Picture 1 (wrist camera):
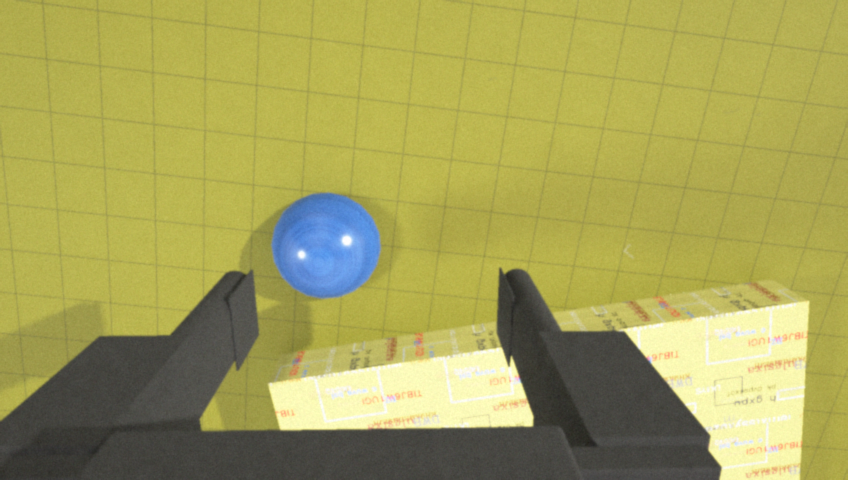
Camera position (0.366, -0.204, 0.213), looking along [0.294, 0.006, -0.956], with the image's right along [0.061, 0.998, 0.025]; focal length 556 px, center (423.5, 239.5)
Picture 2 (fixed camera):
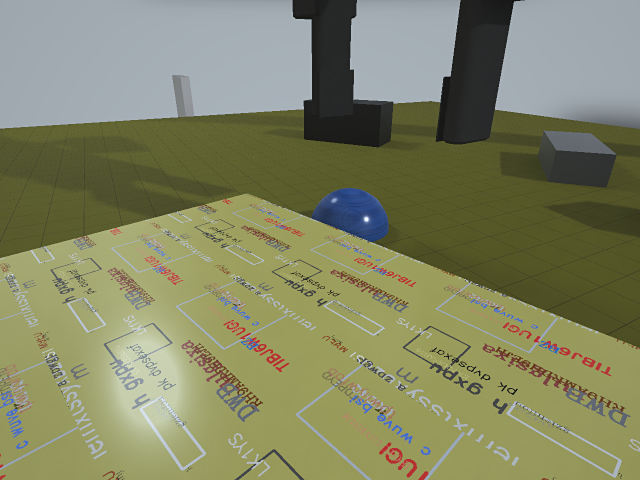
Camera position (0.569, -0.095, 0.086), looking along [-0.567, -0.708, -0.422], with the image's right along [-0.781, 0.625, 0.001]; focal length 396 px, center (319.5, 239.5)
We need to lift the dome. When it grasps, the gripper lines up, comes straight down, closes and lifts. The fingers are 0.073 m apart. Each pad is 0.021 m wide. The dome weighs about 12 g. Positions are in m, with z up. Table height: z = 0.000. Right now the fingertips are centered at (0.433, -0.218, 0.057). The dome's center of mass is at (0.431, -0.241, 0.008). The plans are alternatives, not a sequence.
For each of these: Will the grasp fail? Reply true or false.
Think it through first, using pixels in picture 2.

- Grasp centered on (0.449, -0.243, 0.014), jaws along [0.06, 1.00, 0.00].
Open fingertips: (286, 191) and (370, 233)
Their height above the table: 0.014 m
Way in: clear.
The fingers overlap it by 0.006 m from their tips.
They meet a corner or a slope.
That's too steep for friction to hold.
Answer: true

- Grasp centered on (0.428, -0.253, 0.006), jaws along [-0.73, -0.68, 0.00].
Open fingertips: (332, 234) and (345, 189)
Their height above the table: 0.006 m
Way in: clear.
The fingers overlap it by 0.015 m from their tips.
Width at the pads: 0.040 m
Once gripped, the pads press on it about 20° from head-on.
Weight: about 12 g
Center of mass: (349, 213), 0.006 m horizontally from the middle of where it's gripped
The pads can hold that.
Answer: false
